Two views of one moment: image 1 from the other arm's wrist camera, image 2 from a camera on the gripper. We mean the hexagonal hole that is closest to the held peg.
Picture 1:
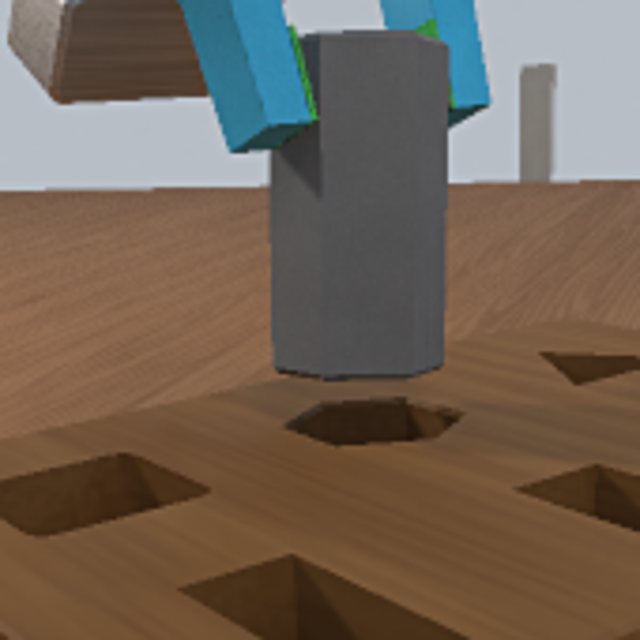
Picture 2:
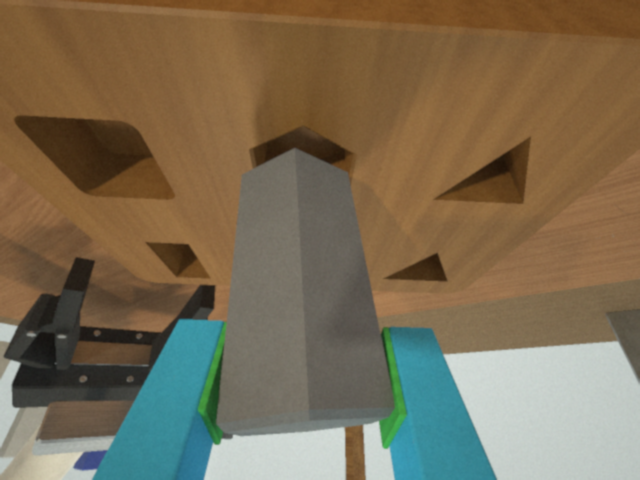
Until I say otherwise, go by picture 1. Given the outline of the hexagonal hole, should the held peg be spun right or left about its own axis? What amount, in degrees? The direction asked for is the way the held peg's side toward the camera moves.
0°

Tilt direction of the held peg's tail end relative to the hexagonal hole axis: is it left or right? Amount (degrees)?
right, 2°

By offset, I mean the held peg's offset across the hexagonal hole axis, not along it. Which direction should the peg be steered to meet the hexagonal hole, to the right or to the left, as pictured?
It should be steered to the right.

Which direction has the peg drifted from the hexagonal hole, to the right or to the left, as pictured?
It has drifted to the left.

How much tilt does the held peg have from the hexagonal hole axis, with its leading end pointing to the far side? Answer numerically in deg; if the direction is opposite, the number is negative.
-7

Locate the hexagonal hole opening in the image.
(374, 420)

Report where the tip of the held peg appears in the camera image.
(358, 372)

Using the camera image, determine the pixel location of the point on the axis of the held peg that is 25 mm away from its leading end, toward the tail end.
(358, 236)

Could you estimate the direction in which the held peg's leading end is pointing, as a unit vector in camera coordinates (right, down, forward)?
[0.01, 0.96, 0.28]

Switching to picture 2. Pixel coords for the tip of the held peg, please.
(296, 192)

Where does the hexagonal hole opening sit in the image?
(303, 174)

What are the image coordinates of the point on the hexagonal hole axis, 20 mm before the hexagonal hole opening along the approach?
(299, 226)

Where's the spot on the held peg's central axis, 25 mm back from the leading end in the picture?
(299, 265)

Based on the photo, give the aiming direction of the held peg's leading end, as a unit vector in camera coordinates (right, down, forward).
[-0.08, -0.81, 0.58]

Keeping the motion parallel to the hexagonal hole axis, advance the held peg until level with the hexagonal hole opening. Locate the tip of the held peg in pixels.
(297, 168)

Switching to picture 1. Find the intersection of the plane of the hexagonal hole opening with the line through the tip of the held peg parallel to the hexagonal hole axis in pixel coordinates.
(360, 419)
